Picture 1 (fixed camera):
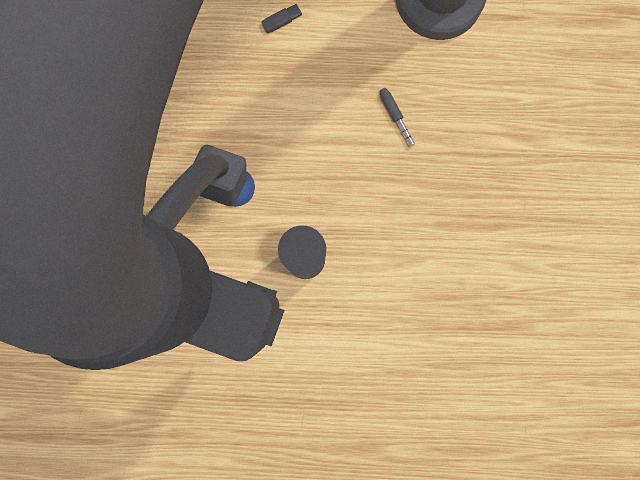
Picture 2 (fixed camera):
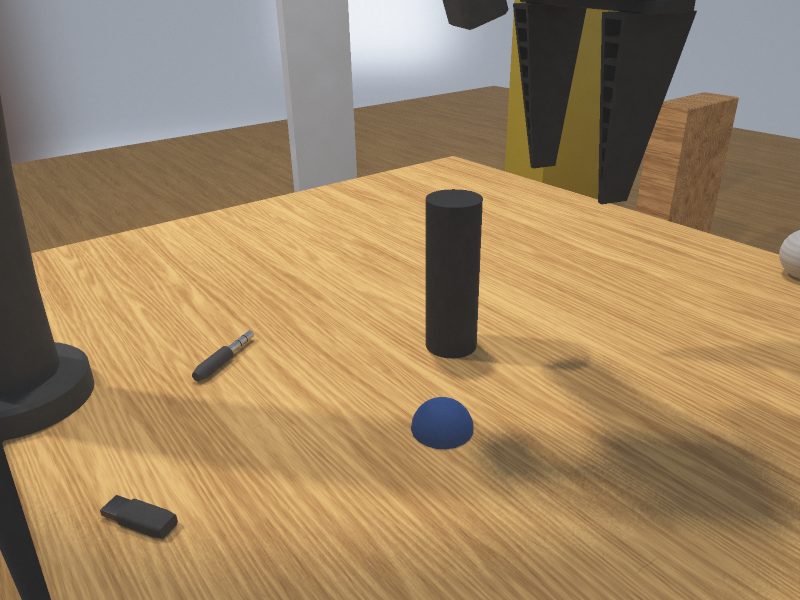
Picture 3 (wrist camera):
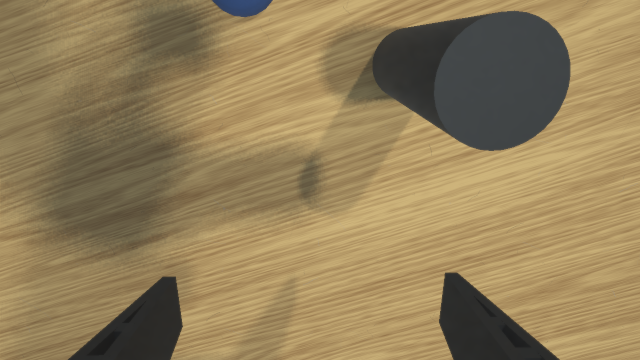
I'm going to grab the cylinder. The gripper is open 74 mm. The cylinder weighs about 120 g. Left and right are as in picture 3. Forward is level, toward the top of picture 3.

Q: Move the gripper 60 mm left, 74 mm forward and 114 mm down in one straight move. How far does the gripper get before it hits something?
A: All the way
